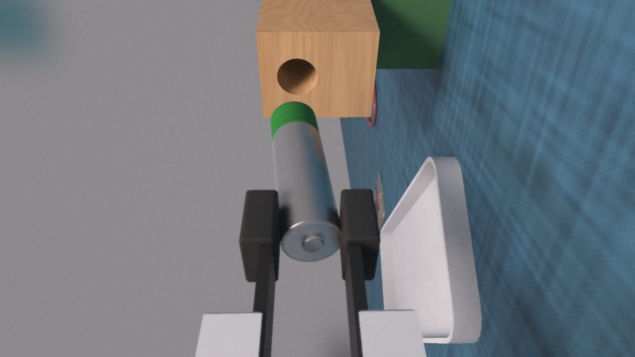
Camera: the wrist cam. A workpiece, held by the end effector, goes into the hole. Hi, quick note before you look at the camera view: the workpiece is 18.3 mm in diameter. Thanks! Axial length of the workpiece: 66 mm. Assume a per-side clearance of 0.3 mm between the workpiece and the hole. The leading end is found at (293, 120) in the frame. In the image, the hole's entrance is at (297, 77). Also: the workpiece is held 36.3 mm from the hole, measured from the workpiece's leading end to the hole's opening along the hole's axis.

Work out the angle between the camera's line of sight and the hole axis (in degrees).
29.5 deg

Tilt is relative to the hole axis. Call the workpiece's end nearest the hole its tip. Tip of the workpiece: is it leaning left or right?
Left.

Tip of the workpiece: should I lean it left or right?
Right.

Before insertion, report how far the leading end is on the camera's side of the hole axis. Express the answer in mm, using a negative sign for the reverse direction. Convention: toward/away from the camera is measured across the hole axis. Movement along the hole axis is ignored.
1

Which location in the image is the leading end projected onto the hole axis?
(295, 122)

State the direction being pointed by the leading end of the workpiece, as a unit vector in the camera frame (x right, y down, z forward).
[-0.13, -0.64, 0.75]

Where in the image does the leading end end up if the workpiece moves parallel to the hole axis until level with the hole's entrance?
(294, 75)

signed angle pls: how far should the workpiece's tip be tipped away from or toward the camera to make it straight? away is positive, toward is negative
-2.4°

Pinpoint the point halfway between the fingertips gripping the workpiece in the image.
(309, 211)

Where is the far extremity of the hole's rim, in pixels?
(296, 94)

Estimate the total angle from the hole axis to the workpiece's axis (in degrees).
6.5 deg
